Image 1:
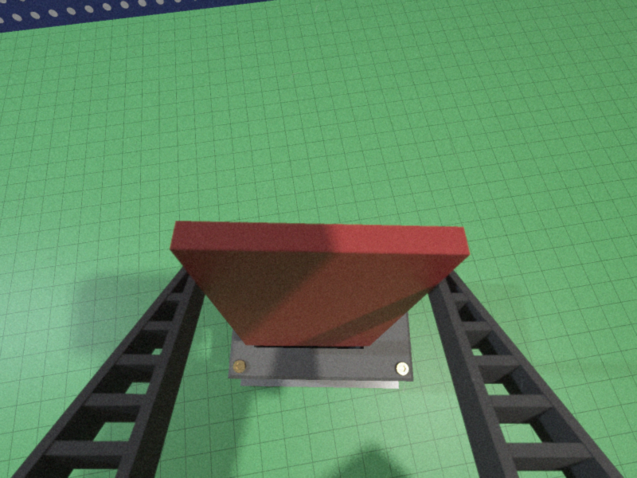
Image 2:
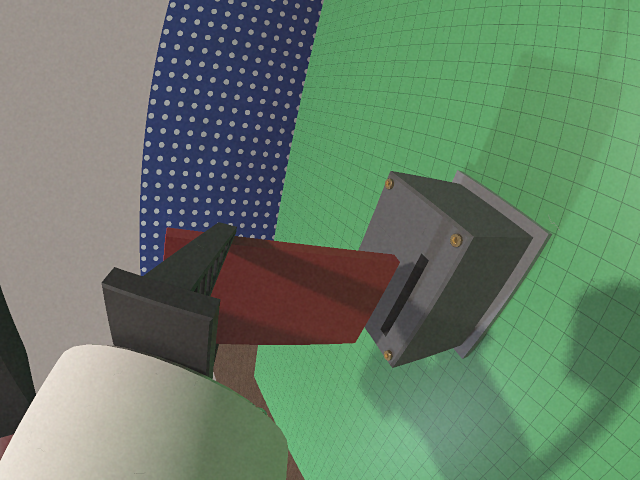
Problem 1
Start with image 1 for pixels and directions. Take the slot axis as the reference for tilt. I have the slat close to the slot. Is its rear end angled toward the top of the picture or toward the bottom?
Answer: Top

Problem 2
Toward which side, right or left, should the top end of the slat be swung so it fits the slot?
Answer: left

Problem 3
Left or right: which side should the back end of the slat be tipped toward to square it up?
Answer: Left
